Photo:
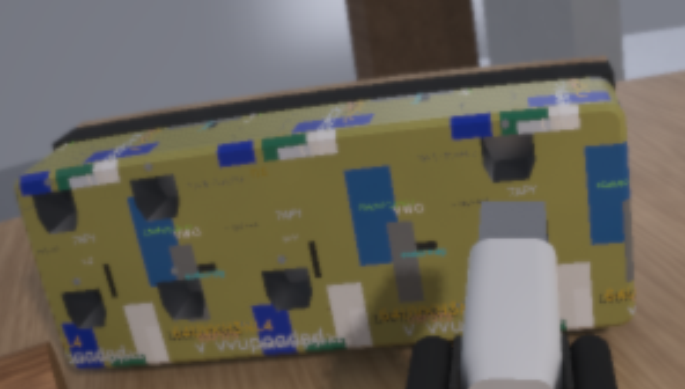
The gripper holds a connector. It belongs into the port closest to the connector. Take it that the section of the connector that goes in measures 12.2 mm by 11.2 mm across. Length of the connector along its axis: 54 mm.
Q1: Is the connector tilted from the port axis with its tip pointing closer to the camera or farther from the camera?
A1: closer

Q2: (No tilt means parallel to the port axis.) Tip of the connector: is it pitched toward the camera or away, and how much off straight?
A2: Toward, 8.0°

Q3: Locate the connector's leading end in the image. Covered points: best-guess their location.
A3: (513, 226)

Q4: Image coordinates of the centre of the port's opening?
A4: (508, 158)

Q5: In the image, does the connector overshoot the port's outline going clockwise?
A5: Yes.

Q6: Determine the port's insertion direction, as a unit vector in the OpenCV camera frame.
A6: [0.01, -0.45, 0.89]

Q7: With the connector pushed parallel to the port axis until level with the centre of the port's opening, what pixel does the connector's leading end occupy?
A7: (512, 158)
